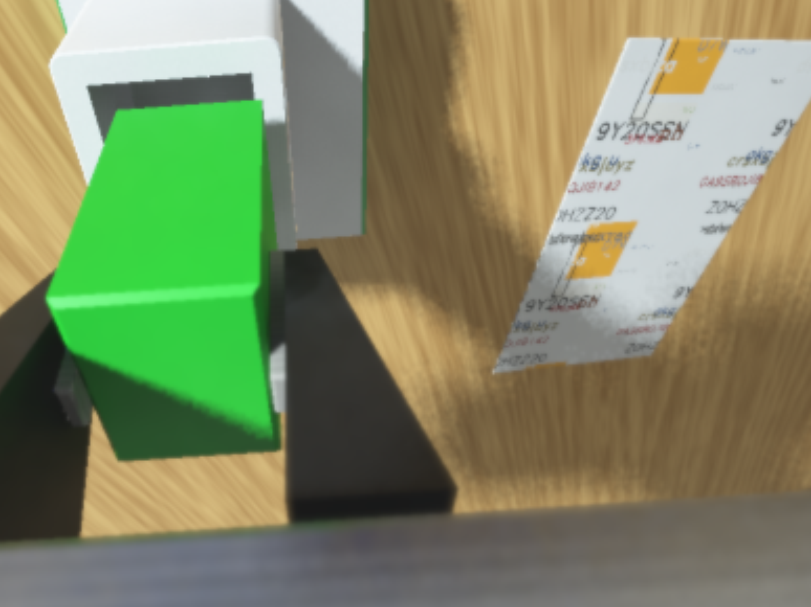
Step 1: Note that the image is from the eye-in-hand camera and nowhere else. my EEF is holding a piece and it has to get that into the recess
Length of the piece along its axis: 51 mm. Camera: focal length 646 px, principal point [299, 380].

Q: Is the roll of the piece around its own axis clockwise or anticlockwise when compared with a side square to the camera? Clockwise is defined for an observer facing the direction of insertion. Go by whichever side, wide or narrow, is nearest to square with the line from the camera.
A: anticlockwise
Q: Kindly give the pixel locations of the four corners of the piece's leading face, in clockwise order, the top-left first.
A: [124, 113], [257, 102], [273, 247], [161, 255]
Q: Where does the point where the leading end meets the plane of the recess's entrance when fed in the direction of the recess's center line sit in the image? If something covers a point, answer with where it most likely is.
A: [207, 167]
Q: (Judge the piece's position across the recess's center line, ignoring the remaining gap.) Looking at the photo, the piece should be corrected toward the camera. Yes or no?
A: No
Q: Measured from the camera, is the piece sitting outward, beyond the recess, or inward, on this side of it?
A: Inward
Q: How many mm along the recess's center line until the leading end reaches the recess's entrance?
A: 6.8 mm
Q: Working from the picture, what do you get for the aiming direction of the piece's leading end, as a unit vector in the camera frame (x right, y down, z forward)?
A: [-0.03, -0.72, 0.69]
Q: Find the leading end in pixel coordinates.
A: [205, 186]
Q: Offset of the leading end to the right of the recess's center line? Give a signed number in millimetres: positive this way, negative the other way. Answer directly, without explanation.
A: +3.5
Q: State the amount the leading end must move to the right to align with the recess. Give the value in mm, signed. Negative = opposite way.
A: -3.5
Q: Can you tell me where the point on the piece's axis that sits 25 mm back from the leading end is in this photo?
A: [194, 268]
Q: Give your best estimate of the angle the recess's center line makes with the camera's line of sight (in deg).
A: 29°
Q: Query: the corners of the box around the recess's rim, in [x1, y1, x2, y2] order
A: [86, 72, 270, 254]
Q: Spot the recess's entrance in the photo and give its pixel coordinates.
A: [187, 172]
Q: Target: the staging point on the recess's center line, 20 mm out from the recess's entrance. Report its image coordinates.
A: [177, 231]
